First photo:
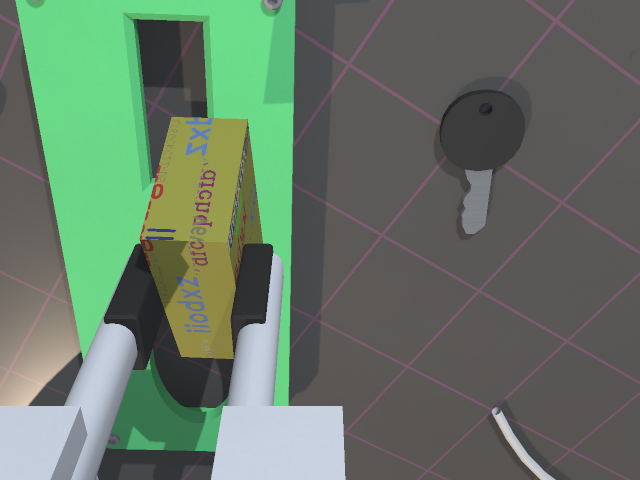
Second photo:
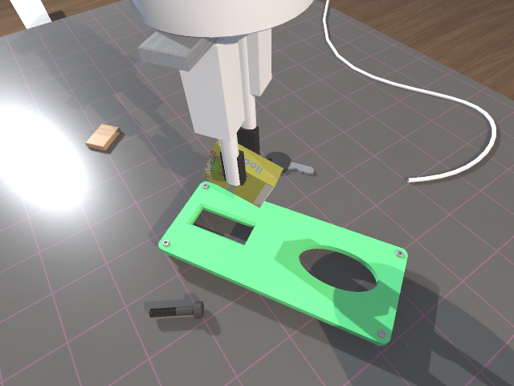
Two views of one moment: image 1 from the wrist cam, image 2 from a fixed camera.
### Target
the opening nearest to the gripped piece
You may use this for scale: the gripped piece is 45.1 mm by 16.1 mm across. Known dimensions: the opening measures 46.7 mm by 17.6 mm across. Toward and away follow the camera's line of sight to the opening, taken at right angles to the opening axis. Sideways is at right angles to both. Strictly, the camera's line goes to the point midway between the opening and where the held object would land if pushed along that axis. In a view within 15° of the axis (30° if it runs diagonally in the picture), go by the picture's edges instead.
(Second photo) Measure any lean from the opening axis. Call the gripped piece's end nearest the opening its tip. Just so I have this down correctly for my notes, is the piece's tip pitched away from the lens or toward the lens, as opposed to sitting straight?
Away
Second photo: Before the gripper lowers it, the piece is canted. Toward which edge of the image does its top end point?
Right
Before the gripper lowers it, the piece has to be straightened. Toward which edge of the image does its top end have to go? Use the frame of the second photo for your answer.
Left
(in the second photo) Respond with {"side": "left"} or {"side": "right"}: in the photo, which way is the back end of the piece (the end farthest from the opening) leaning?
{"side": "right"}
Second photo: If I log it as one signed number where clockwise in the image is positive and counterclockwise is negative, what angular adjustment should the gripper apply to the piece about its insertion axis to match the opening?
2°
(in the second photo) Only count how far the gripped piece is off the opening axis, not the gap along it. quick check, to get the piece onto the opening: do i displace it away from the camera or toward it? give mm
toward the camera, 9.6 mm
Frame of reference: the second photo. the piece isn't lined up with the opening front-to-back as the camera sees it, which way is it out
back, away from the camera
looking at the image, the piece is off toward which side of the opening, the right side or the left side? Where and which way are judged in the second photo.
the right side
